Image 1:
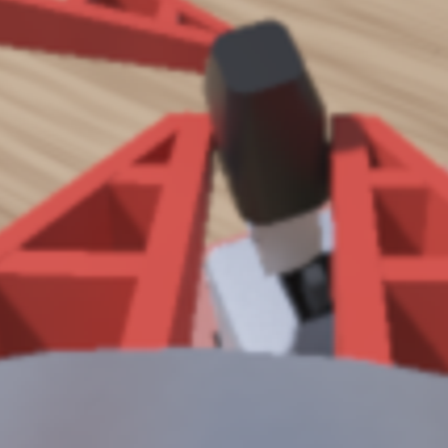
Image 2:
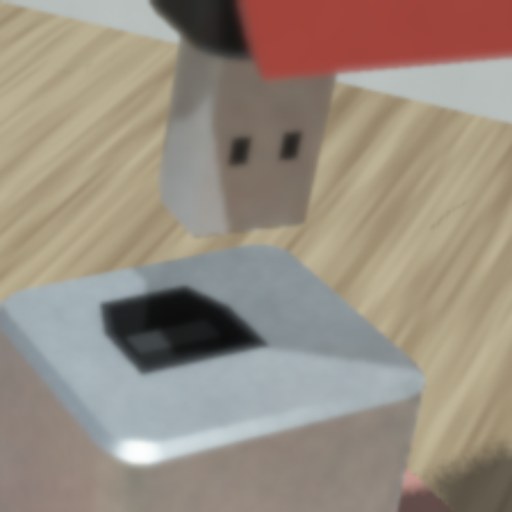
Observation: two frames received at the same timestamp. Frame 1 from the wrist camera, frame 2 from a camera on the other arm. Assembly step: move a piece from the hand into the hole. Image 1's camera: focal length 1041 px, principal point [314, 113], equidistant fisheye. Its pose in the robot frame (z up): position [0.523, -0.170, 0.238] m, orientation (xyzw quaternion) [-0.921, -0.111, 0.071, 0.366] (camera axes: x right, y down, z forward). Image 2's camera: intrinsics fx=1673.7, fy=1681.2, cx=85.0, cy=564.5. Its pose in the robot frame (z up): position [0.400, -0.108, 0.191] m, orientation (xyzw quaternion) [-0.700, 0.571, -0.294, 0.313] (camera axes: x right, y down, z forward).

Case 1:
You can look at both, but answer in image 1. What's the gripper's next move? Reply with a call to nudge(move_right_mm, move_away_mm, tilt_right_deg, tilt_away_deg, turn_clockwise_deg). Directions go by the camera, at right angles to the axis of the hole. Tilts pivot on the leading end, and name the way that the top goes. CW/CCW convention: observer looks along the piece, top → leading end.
nudge(3.5, 1.4, 1, 3, -2)
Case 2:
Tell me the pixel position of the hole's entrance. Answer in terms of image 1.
[319, 282]
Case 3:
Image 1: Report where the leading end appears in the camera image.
[285, 241]
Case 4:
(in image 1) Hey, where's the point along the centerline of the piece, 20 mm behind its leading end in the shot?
[268, 130]
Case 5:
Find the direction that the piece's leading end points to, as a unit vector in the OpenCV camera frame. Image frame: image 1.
[0.06, 0.65, 0.76]
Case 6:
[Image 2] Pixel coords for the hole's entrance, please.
[174, 326]
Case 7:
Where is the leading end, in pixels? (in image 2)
[222, 205]
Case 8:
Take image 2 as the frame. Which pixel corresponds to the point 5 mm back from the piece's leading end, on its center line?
[235, 132]
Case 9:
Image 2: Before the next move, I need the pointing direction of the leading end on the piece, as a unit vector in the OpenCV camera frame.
[-0.11, 0.76, 0.64]
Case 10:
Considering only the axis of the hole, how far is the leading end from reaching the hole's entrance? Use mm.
11 mm
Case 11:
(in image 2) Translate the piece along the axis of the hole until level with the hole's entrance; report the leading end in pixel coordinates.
[204, 352]
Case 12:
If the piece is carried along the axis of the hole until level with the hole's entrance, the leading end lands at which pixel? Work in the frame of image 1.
[292, 294]
